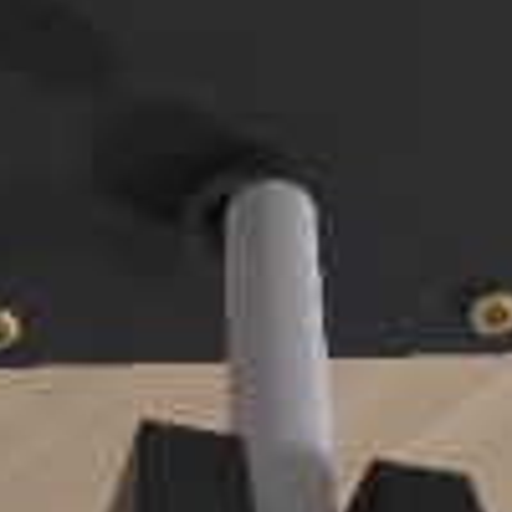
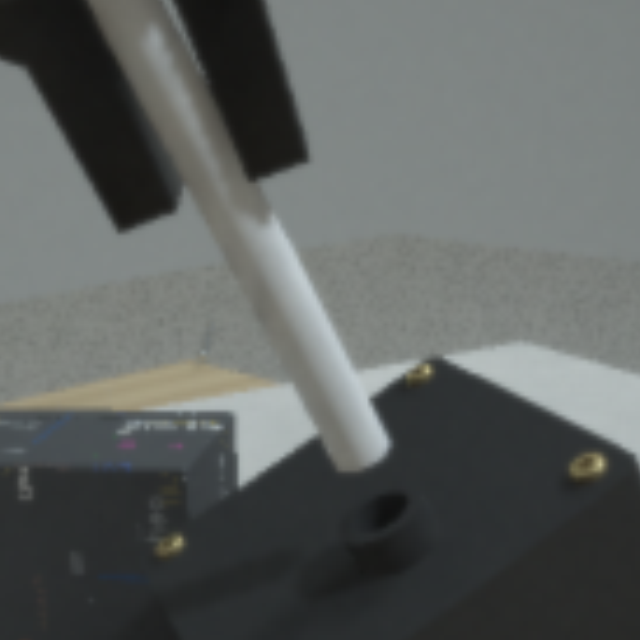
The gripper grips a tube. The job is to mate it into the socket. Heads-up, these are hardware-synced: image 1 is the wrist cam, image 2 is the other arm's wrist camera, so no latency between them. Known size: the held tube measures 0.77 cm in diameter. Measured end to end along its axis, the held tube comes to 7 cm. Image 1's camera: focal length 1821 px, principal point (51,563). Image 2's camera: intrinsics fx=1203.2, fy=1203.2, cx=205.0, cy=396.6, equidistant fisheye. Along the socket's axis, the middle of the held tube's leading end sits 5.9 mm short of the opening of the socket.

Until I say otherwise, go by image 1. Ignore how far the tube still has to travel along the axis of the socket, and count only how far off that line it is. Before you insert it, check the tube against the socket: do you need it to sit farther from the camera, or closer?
Farther
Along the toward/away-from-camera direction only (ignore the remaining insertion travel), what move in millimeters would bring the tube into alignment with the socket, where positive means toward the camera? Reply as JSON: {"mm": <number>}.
{"mm": -5.1}
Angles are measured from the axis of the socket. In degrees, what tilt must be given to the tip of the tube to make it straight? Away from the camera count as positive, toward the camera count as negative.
+3°
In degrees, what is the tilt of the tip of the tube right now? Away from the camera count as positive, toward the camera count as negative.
-3°
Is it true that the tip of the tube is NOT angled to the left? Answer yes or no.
no
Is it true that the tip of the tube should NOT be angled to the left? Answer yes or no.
yes
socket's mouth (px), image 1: (242,232)
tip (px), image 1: (269,218)
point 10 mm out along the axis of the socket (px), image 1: (239,293)
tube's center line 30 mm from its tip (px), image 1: (279,444)
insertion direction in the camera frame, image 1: [0.11, -0.66, 0.74]
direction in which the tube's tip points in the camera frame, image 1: [0.06, -0.70, 0.71]
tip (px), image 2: (362,453)
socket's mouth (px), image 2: (379,512)
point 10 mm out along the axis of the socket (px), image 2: (344,451)
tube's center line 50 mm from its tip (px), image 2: (183,111)
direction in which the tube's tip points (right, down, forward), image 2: [0.46, 0.80, 0.38]
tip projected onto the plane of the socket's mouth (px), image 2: (382,488)
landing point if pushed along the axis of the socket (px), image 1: (271,183)
